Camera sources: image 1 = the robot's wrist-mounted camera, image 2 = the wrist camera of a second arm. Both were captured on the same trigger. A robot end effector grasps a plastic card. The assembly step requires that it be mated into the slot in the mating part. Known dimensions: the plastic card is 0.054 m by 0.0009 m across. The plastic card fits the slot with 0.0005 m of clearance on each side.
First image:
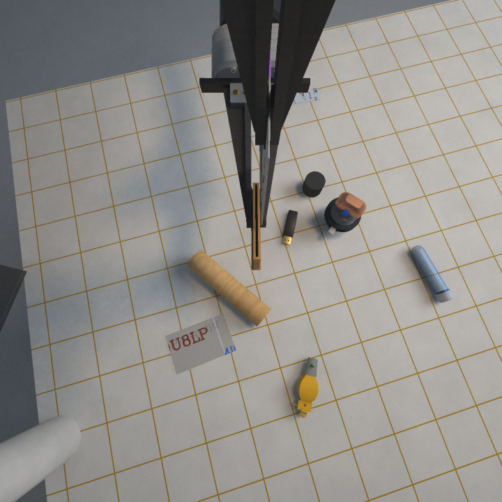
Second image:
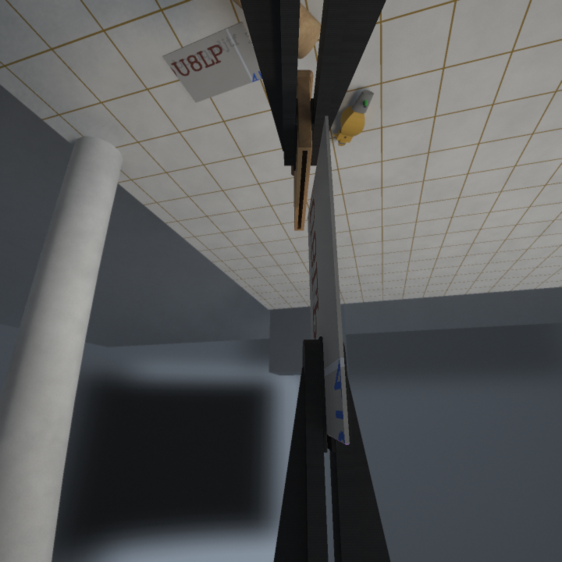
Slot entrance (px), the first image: (256, 219)
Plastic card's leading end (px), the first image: (262, 189)
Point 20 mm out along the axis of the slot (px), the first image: (257, 209)
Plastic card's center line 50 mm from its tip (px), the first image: (265, 149)
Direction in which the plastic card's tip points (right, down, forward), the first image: [-0.01, 0.24, 0.97]
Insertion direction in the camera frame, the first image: [-0.01, 0.24, 0.97]
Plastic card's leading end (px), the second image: (315, 176)
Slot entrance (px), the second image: (301, 197)
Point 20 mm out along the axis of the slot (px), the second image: (302, 237)
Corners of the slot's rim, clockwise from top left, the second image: (302, 151), (307, 151), (300, 228), (297, 228)
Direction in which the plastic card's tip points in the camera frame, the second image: [0.00, -0.93, 0.37]
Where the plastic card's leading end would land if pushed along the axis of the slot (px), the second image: (315, 164)
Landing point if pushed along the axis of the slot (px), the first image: (262, 193)
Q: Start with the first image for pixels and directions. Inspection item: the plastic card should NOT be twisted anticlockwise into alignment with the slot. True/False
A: False
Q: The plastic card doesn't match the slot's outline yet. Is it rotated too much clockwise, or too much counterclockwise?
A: It's rotated too much clockwise.
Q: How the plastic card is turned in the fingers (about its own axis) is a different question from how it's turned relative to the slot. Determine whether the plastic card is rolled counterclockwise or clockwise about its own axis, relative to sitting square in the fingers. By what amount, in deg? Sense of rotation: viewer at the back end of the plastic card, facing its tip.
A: Clockwise, 1.1°
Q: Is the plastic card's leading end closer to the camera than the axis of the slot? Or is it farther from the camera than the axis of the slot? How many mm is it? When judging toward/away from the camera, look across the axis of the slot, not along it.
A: Farther, 20.8 mm
